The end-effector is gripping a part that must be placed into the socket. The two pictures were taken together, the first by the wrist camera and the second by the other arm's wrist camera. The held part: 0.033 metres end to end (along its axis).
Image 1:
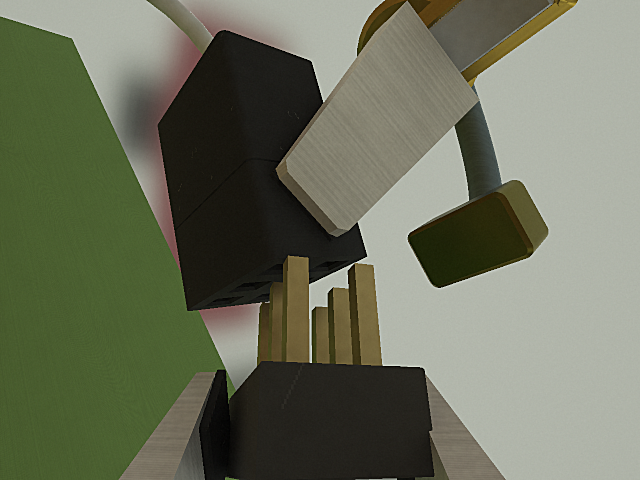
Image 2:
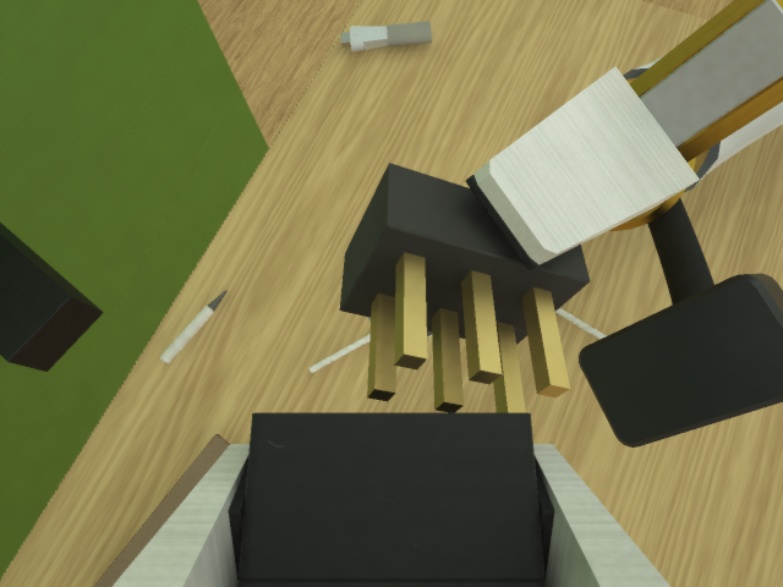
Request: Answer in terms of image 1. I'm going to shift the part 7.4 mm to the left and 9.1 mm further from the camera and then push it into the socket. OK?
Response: Not yet. Swing the part's rear end 13° to the right and 12° further from the camera, pivoting on its leading end. Turn it 21° clockwise, as seen from its rear end. Then make that move, and push it straight in.

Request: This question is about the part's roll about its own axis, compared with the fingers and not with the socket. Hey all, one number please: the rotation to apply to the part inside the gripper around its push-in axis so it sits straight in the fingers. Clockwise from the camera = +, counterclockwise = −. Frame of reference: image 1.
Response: -16°

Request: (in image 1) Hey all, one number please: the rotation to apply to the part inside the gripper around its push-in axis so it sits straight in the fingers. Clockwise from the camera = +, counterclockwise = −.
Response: -16°
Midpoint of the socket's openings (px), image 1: x=273, y=284
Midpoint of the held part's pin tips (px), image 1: x=310, y=288
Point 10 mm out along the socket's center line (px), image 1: x=283, y=329
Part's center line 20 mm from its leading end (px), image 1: x=311, y=393
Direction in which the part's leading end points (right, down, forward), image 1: [-0.02, -0.89, 0.46]
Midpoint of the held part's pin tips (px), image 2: x=466, y=393
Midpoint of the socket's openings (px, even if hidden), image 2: x=391, y=421
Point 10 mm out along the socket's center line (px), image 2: x=391, y=357
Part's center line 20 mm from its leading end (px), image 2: x=458, y=290
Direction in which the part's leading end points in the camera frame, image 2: [-0.02, 0.81, -0.59]
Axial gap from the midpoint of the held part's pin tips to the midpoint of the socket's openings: 4.3 mm
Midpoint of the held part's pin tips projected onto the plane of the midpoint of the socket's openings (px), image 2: x=467, y=421
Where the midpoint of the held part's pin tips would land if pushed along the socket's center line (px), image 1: x=305, y=268
